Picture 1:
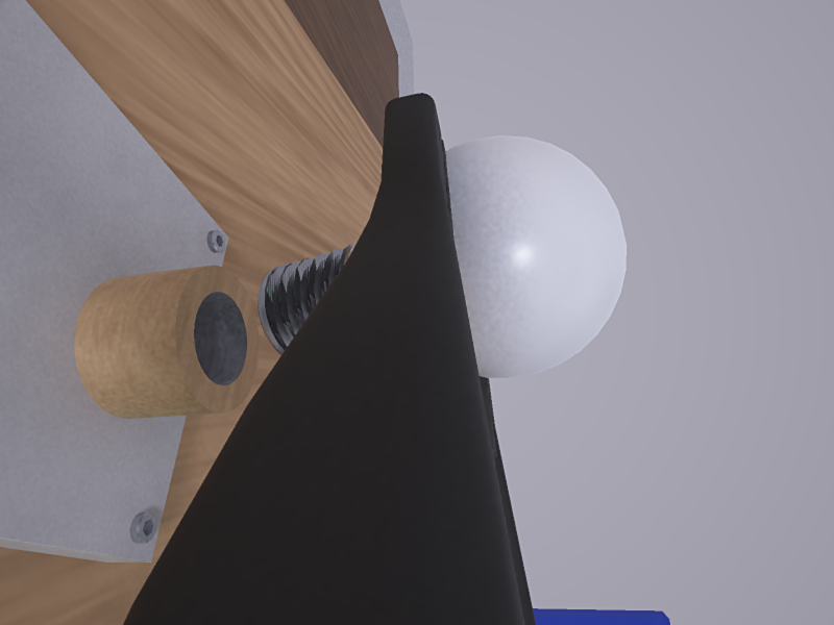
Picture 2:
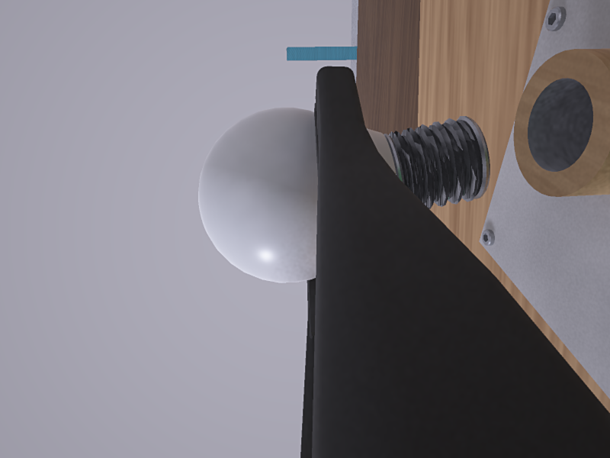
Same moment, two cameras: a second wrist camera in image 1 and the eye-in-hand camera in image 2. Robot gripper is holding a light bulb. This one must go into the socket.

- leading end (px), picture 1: (287, 314)
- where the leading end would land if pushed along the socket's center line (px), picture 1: (205, 323)
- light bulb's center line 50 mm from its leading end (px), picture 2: (227, 208)
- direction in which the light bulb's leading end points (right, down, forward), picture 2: [0.98, -0.20, -0.04]
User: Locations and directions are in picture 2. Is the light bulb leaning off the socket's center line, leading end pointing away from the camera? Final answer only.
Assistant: no
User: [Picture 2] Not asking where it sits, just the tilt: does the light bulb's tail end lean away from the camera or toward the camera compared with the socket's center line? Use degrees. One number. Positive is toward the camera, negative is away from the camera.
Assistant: -6
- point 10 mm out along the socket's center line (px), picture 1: (272, 333)
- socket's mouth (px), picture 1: (222, 338)
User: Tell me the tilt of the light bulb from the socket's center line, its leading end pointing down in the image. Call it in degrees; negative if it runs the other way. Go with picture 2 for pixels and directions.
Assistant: -10
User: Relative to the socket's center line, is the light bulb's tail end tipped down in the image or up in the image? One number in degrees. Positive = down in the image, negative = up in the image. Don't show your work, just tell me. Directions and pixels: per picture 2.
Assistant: 10
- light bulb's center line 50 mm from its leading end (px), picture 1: (585, 237)
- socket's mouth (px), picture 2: (556, 126)
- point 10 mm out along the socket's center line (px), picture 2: (508, 127)
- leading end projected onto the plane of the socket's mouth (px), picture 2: (546, 155)
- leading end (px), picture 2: (472, 157)
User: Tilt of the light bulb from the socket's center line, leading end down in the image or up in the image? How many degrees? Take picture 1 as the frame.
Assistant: down, 7°
